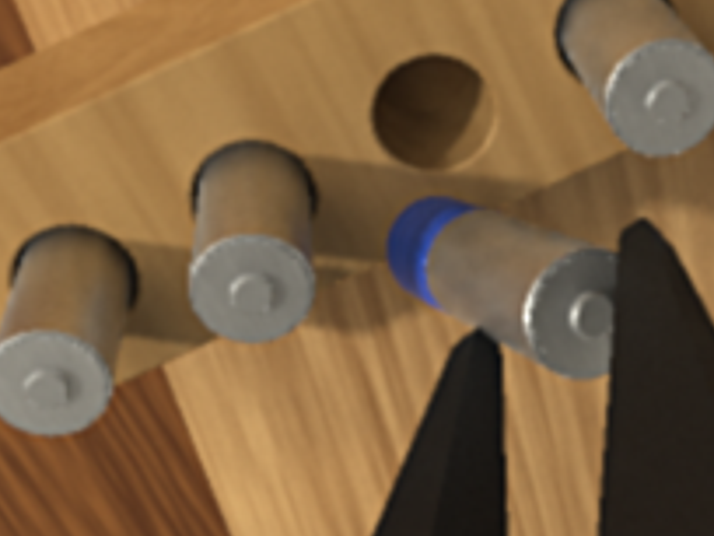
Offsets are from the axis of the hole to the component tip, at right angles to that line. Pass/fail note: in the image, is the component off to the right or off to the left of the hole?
Off to the left
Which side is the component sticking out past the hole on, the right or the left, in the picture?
left
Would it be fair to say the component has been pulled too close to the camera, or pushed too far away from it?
pushed
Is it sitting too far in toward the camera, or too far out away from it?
Too far out away from it
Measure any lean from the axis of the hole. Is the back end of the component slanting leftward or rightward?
It slants rightward.
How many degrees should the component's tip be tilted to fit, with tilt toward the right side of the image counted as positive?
17°
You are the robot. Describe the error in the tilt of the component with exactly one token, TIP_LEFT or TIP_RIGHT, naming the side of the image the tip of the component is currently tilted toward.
TIP_LEFT
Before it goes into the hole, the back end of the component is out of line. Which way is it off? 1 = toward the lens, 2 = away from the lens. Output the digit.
1
